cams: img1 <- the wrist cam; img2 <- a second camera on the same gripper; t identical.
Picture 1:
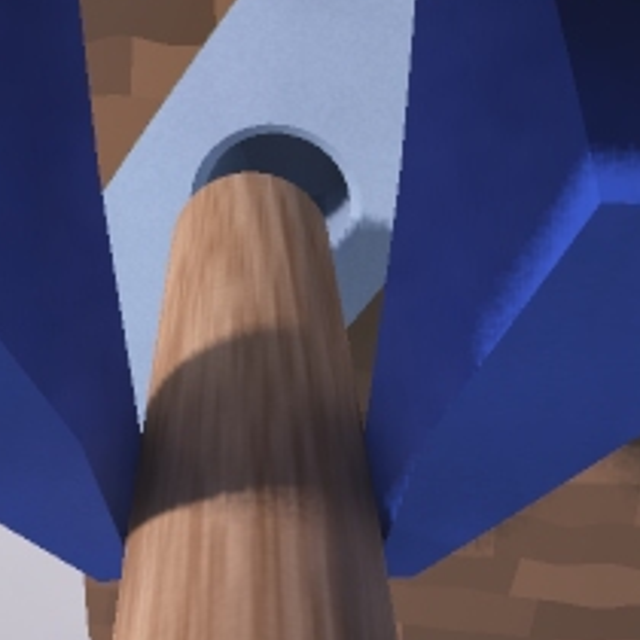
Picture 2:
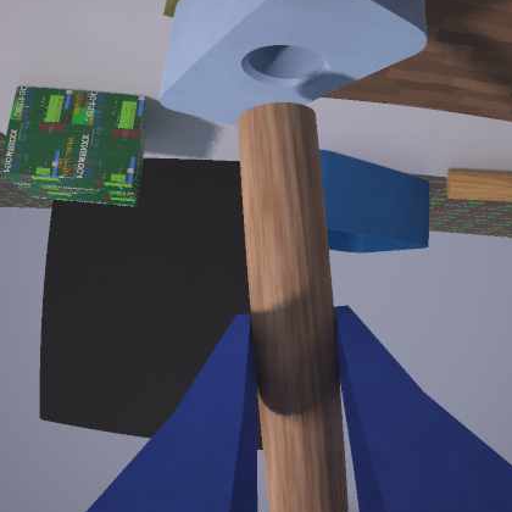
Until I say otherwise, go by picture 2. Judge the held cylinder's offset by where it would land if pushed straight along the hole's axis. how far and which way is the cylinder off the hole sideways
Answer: 1.5 mm left
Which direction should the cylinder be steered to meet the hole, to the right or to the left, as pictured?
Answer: It should be steered to the right.
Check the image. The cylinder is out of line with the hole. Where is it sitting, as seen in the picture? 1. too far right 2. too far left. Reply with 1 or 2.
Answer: 2
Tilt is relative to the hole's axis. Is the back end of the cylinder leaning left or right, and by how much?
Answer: Right, 8°
